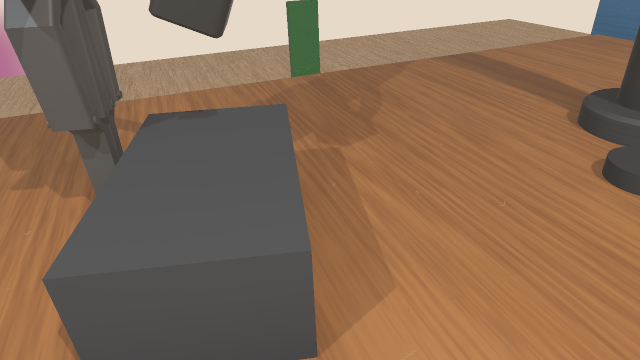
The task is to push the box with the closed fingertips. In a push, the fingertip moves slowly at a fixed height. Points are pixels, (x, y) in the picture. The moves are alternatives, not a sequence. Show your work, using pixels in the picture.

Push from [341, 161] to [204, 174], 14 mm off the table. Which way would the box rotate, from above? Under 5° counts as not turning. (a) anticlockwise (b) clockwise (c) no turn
Center of mass: [214, 208]
Looking along the push, its line passes 60 mm right of the center of mass.
Pushing on the right turns it counterclockwise.
Answer: a

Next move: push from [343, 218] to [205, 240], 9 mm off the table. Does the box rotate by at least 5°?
Center of mass: [214, 208]
Looking along the push, its line passes 1 mm left of the center of mass.
That leaves almost no lever to turn it.
Answer: No

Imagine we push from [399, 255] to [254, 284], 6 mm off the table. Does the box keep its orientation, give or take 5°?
Center of mass: [214, 208]
Looking along the push, its line passes 37 mm left of the center of mass.
Pushing on the left turns it clockwise.
Answer: No.
